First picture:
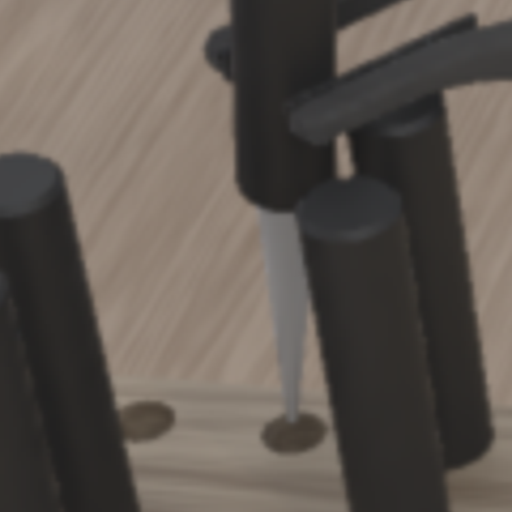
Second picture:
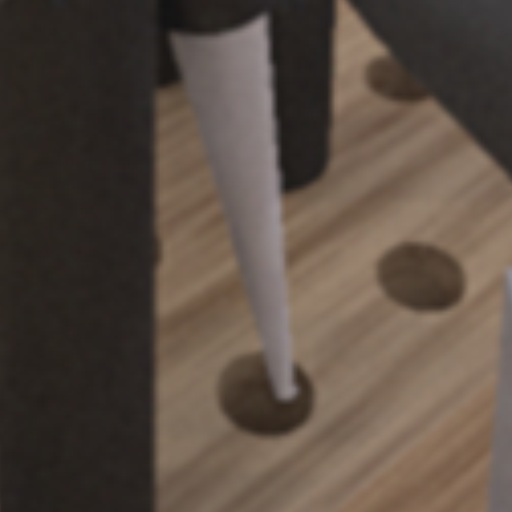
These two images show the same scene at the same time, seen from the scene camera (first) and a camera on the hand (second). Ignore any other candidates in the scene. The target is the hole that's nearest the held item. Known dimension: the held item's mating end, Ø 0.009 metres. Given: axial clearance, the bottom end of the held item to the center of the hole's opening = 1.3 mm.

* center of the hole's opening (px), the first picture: [294, 433]
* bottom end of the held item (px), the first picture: [291, 417]
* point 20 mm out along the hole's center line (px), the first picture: [274, 326]
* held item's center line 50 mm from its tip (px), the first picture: [286, 164]
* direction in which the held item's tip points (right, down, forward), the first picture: [-0.13, 0.68, 0.72]
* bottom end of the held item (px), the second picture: [284, 391]
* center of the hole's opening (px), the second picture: [265, 393]
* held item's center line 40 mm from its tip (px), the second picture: [222, 50]
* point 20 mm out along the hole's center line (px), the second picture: [270, 223]
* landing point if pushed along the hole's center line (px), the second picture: [284, 402]
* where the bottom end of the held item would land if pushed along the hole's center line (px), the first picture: [293, 424]

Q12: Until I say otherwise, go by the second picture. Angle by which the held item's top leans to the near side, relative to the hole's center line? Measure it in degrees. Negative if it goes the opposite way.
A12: 3

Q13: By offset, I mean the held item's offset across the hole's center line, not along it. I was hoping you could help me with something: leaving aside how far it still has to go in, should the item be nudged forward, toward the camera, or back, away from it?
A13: back

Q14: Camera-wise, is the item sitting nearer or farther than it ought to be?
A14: nearer

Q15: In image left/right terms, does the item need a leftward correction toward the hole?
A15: Yes
